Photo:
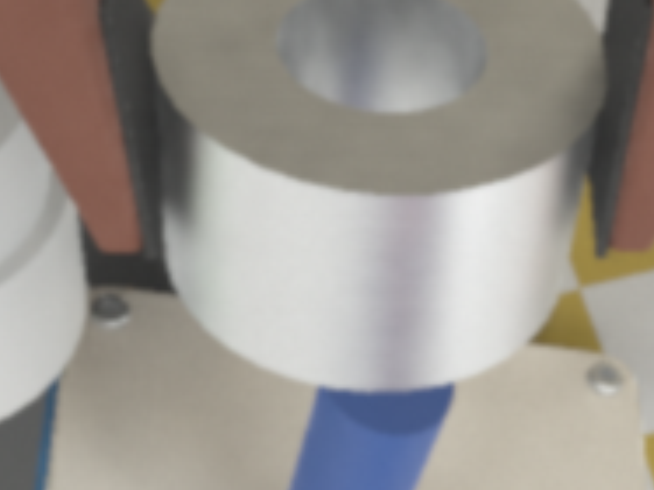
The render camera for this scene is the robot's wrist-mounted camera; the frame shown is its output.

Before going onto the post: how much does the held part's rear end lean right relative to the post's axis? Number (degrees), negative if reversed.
-9

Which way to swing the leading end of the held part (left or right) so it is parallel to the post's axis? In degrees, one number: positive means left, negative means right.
9

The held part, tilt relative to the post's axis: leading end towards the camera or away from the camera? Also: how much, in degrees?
5° towards

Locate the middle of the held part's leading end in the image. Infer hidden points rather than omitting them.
(366, 246)

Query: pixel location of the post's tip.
(389, 379)

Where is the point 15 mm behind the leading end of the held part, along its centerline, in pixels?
(377, 103)

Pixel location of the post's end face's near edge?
(373, 431)

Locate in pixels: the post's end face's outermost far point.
(405, 330)

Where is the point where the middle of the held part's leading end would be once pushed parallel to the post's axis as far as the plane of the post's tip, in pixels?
(331, 365)
